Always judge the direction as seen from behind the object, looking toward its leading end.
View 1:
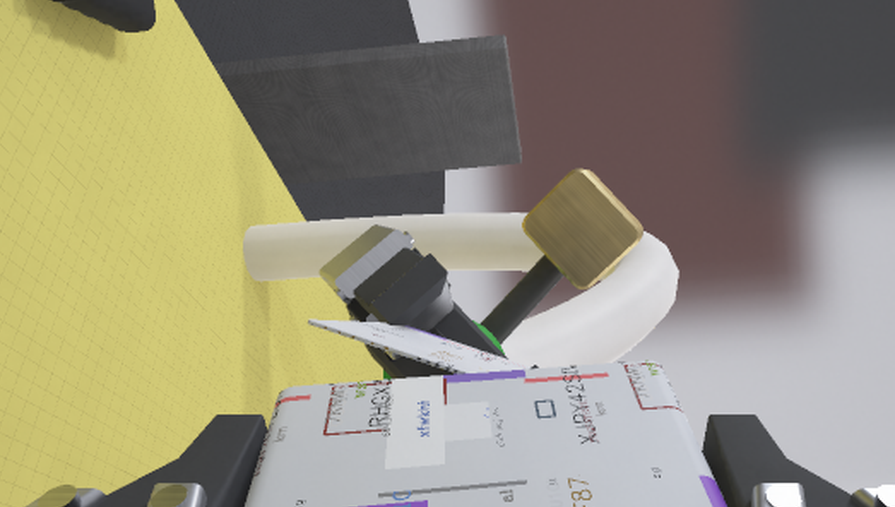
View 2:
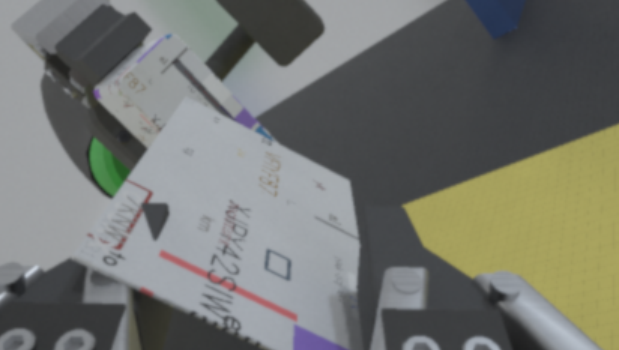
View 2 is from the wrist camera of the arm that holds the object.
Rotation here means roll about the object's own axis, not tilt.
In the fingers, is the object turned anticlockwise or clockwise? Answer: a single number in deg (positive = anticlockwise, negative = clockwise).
-28

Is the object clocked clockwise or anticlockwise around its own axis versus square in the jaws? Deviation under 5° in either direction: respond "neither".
clockwise

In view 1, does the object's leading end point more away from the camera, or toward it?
toward
